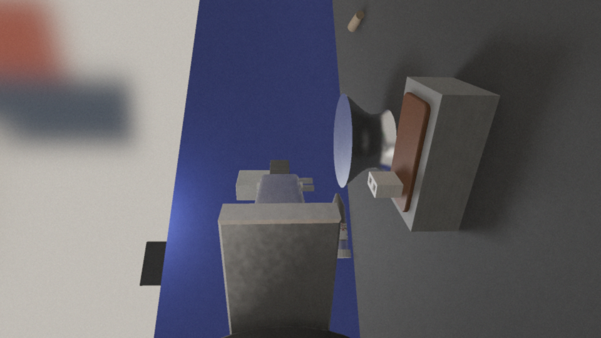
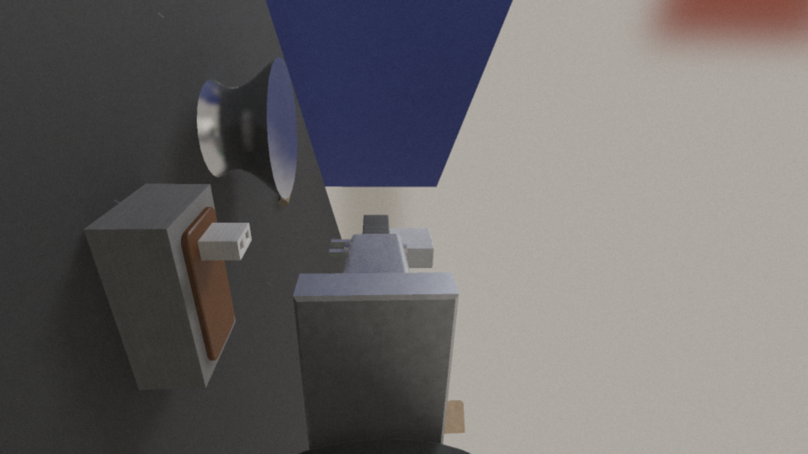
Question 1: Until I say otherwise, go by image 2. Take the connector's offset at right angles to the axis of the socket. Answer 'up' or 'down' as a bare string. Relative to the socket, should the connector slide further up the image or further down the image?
up

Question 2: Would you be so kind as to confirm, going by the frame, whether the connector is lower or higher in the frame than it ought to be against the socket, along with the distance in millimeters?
Lower, 3.2 mm

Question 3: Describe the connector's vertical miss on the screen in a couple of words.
Too far down

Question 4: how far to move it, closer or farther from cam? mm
farther, 1.7 mm

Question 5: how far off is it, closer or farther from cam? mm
closer, 1.7 mm

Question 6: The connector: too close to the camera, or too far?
Too close
